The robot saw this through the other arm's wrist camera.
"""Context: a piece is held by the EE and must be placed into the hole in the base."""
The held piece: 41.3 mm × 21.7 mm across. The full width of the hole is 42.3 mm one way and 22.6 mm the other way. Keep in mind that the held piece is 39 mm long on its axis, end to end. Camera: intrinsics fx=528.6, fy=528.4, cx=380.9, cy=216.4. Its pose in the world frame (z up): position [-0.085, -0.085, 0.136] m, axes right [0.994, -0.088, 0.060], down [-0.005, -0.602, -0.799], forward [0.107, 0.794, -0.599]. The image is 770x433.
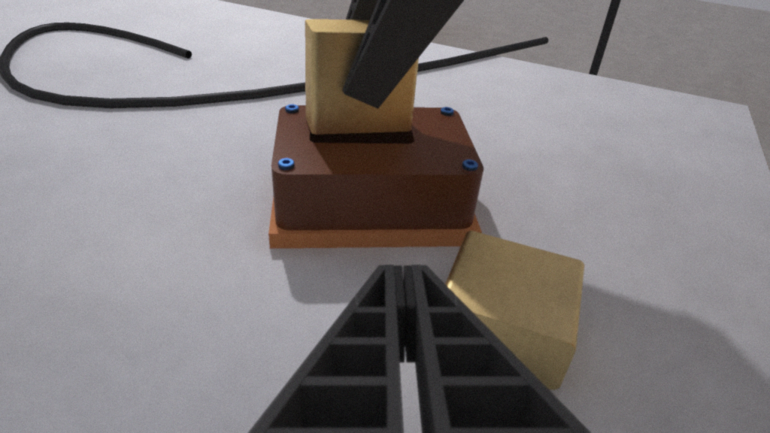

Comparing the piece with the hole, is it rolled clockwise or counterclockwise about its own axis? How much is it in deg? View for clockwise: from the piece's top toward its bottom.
9° counterclockwise
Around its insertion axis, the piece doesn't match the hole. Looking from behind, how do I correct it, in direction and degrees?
Clockwise by 9°
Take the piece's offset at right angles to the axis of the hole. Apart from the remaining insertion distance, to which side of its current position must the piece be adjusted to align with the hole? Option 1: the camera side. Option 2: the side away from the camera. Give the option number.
1
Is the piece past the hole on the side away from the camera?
Yes
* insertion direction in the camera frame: [-0.06, 0.80, 0.60]
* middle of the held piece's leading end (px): (357, 123)
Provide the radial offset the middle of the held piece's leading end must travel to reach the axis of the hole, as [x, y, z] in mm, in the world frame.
[1.3, -2.8, 0.0]
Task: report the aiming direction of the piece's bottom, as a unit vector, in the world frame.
[-0.02, -0.10, -1.00]
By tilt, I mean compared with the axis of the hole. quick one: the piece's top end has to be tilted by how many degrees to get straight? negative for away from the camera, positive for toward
+6°
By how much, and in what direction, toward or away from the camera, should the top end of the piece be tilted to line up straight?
6° toward the camera
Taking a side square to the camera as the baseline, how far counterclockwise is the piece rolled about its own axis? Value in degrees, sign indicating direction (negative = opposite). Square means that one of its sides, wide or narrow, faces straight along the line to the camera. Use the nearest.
13
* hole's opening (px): (361, 129)
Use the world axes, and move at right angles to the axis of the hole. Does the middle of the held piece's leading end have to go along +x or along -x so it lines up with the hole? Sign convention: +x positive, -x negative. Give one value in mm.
1
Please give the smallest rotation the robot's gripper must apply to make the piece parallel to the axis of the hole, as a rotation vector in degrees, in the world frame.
[6, -1, 0]
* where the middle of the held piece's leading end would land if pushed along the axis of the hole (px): (357, 126)
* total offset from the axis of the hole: 3 mm
